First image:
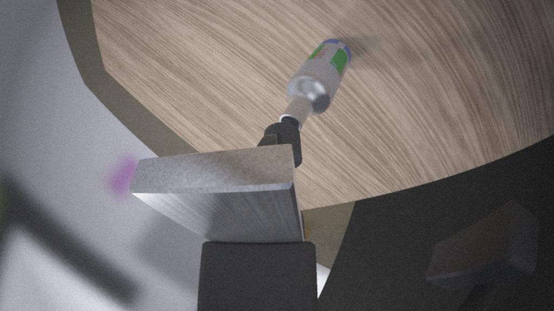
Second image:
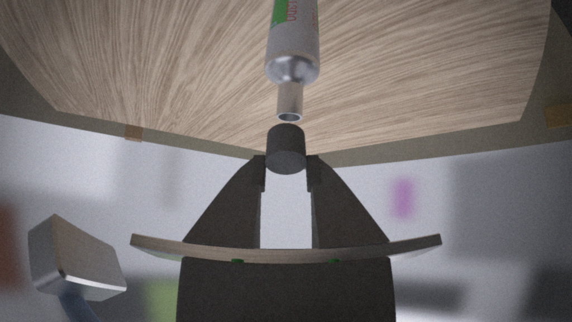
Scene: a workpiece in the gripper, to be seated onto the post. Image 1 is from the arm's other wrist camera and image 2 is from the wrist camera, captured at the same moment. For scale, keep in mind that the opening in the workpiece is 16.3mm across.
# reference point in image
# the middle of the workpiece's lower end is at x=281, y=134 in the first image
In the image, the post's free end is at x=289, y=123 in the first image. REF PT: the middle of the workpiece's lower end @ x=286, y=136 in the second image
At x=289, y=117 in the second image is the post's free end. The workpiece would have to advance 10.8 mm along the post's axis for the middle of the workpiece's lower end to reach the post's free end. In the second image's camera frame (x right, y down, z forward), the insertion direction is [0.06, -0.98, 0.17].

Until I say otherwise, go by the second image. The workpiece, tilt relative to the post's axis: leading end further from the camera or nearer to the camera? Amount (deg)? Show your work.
If it were straight, the workpiece would be seen about 74° from end-on
It's seen about 47° from end-on
Its rear end leans 74 - 47 = 27° nearer to the camera, so its leading end points further from the camera
Answer: further, 27 deg
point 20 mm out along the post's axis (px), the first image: x=275, y=147
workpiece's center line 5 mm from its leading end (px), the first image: x=282, y=141
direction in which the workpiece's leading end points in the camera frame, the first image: [0.00, -0.81, 0.58]
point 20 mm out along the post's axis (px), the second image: x=287, y=152
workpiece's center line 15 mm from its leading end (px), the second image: x=286, y=158
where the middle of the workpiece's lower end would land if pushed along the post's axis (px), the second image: x=287, y=117
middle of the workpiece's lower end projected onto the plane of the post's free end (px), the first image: x=289, y=122

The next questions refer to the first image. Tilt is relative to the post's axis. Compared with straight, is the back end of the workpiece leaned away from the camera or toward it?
Toward the camera

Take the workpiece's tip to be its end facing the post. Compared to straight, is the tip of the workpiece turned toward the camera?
No
